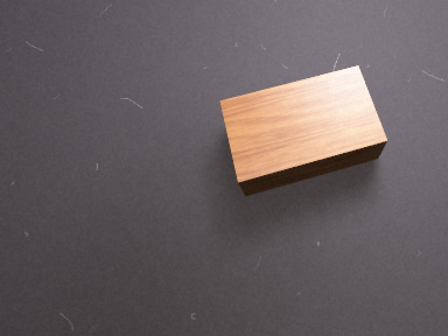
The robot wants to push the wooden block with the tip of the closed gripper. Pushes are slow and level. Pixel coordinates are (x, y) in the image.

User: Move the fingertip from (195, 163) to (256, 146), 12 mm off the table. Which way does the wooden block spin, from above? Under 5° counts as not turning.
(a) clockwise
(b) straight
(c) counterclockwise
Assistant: b
